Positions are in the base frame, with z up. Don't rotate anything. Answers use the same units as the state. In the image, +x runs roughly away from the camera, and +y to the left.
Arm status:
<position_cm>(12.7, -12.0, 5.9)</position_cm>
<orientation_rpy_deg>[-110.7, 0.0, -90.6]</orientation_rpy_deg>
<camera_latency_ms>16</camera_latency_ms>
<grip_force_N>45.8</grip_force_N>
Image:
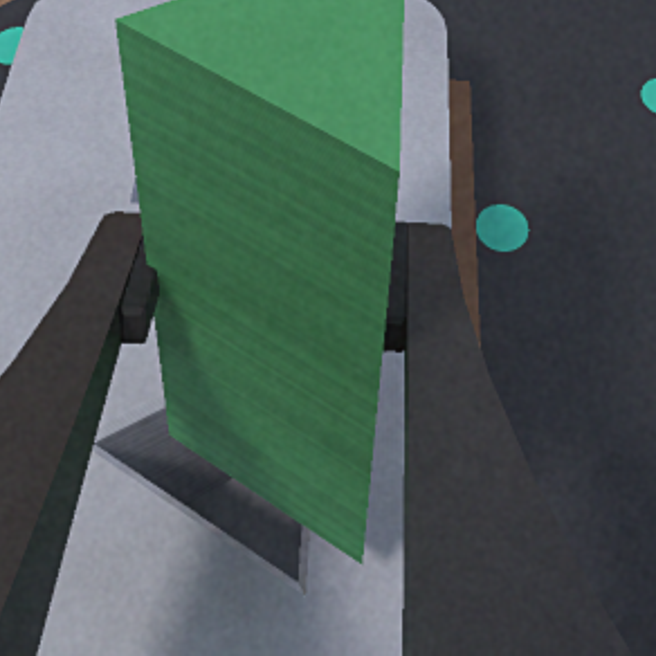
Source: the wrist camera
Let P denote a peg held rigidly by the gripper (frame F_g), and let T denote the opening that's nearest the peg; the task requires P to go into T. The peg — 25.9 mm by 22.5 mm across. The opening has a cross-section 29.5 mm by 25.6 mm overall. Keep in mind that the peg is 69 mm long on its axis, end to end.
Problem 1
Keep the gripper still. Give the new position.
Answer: (12.7, -12.0, 5.9)
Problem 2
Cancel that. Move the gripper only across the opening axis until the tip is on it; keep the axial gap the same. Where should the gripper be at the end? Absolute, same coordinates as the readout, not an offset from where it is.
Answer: (13.0, -11.2, 5.9)
